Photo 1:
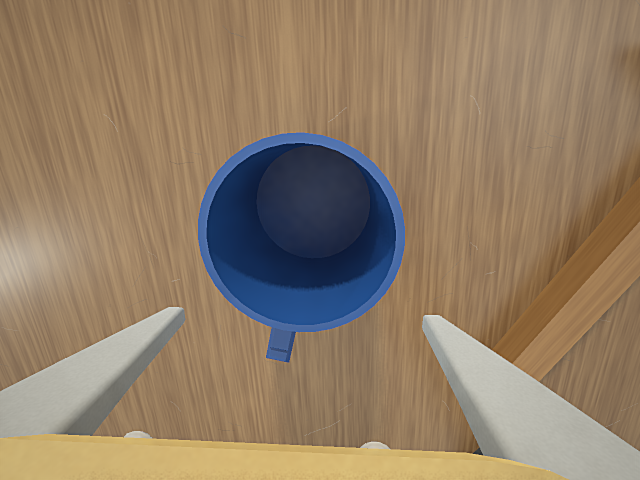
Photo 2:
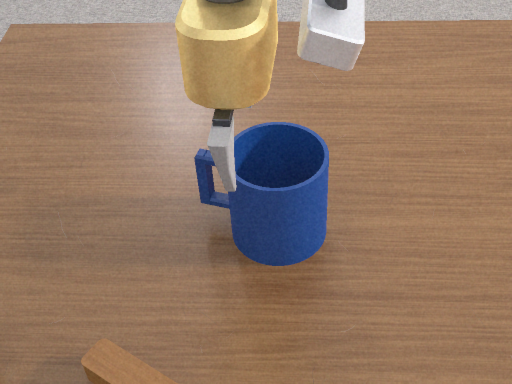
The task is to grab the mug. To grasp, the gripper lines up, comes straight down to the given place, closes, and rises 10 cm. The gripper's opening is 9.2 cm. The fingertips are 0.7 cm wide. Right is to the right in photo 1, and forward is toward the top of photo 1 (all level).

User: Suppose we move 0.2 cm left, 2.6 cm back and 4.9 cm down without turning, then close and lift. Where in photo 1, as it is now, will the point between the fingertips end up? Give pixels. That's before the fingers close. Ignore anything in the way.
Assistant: [308, 312]

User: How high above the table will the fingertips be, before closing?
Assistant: 4.6 cm

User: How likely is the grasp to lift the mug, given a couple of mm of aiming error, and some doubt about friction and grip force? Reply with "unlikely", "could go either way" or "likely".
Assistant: likely
